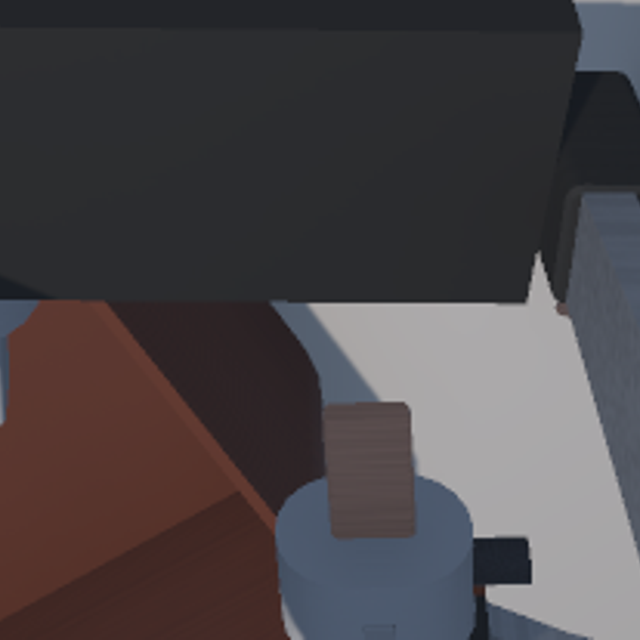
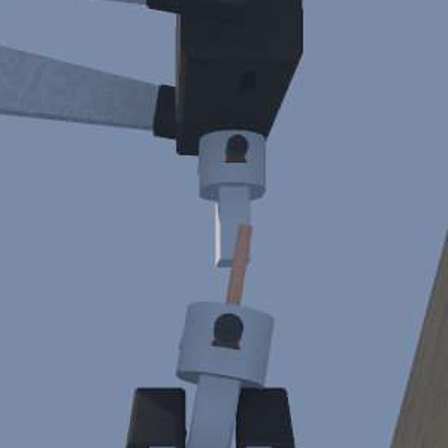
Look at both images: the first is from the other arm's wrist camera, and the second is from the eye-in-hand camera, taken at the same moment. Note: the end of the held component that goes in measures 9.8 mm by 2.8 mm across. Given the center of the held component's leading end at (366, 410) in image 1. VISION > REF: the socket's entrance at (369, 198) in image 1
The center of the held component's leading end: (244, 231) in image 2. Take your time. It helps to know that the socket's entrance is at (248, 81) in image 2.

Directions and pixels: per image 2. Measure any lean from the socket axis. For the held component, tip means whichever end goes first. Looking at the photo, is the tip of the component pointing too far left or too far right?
It's pointing too far right.
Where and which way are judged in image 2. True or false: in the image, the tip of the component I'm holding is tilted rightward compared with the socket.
True
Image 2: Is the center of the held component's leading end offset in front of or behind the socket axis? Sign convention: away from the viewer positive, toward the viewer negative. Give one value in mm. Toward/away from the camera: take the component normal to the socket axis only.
-2.3
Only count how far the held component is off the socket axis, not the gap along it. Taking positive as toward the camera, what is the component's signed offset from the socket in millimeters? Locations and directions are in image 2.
+2.3 mm
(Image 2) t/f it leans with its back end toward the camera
true
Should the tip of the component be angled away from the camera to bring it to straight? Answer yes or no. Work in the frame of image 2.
no
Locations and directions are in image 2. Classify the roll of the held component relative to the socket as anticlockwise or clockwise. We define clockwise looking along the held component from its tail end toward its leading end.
Anticlockwise
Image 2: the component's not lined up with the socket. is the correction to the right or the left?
to the right
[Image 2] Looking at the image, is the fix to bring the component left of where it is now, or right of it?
The fix is to bring it right.
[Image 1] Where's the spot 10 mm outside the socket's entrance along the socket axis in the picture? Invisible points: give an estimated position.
(361, 266)
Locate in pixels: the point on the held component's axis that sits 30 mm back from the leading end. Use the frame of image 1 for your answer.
(378, 605)
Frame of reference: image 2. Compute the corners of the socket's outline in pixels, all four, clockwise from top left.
(242, 71), (261, 71), (255, 90), (237, 90)
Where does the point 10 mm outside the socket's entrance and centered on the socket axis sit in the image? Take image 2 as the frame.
(249, 128)
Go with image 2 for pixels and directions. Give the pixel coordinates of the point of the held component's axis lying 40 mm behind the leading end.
(211, 429)
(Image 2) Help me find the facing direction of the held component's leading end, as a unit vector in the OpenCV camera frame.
[0.16, -0.96, 0.21]
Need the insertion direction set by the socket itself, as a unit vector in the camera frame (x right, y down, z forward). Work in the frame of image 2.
[-0.01, -1.00, 0.09]
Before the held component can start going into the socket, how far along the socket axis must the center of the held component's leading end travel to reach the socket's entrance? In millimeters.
32.0 mm
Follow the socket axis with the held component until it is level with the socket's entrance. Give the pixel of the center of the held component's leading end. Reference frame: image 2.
(243, 77)
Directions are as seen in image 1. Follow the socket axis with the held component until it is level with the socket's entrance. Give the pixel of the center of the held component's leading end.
(393, 208)
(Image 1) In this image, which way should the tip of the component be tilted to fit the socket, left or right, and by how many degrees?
Right, 8 degrees
